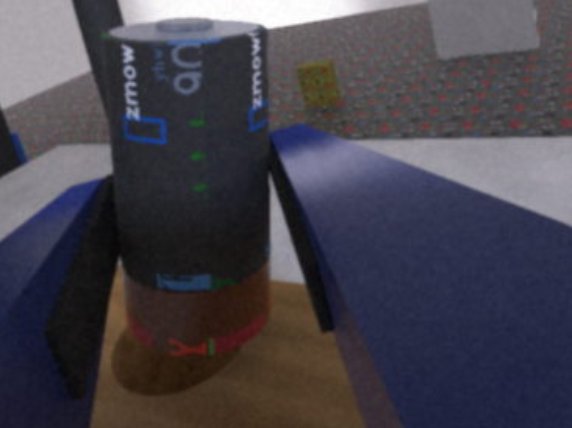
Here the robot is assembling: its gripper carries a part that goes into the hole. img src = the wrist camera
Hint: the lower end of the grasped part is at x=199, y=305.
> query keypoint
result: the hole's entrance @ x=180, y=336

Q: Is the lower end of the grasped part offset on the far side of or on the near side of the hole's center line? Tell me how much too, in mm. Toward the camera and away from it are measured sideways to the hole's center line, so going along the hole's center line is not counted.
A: near side, 2.7 mm
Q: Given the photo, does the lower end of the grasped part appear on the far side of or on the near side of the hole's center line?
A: near side
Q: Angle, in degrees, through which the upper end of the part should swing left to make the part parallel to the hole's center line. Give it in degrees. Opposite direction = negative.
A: 13
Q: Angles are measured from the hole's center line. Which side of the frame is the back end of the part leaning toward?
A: Right
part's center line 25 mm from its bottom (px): x=192, y=175
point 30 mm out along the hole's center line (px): x=131, y=192
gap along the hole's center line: 6.3 mm
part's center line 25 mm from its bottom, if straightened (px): x=158, y=180
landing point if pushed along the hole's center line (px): x=208, y=334
